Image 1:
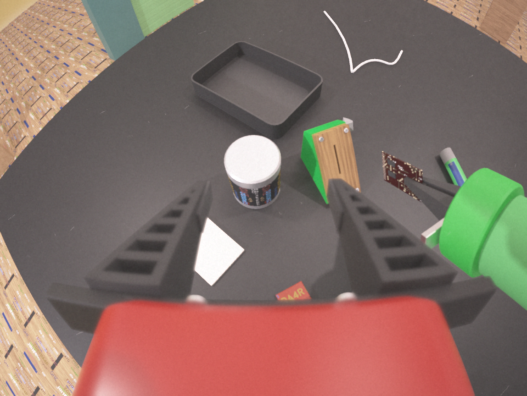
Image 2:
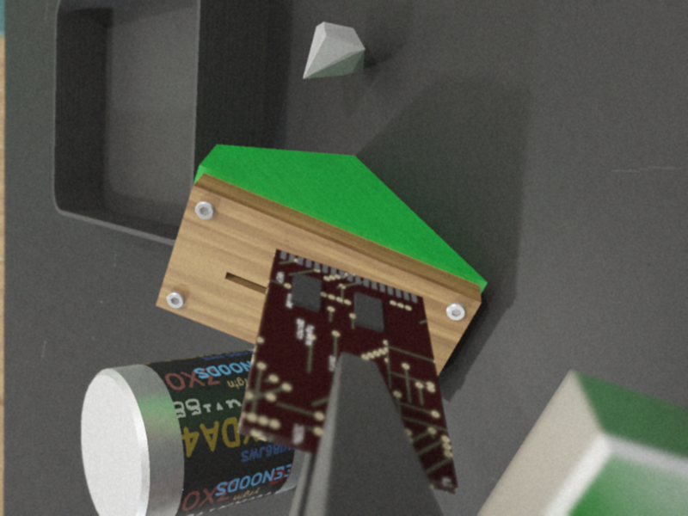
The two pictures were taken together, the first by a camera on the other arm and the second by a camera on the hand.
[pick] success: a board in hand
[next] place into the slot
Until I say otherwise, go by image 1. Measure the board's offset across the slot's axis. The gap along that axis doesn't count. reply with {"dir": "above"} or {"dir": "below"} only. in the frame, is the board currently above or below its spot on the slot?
{"dir": "above"}
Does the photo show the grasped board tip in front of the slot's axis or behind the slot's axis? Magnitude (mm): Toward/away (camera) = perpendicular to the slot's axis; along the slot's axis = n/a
36.0 mm behind
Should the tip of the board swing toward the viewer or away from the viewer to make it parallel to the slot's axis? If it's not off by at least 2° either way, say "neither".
Away
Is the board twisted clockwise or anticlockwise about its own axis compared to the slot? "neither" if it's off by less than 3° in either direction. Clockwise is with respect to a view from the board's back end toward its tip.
neither
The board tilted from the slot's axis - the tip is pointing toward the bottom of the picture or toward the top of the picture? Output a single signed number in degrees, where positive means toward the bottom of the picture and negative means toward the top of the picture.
-2
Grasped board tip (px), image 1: [383, 166]
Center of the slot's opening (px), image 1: [337, 159]
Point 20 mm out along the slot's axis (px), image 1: [346, 163]
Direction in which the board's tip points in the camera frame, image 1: [-0.34, -0.40, 0.85]
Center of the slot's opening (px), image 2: [283, 298]
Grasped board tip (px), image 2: [349, 275]
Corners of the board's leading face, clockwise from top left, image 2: [275, 247], [422, 296], [420, 301], [273, 253]
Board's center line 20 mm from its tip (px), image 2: [349, 322]
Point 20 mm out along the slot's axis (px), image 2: [269, 335]
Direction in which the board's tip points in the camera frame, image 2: [0.00, -0.46, 0.89]
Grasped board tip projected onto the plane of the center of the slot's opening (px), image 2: [364, 208]
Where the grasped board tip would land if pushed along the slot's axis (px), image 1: [364, 157]
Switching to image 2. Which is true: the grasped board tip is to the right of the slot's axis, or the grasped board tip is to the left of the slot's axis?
Right
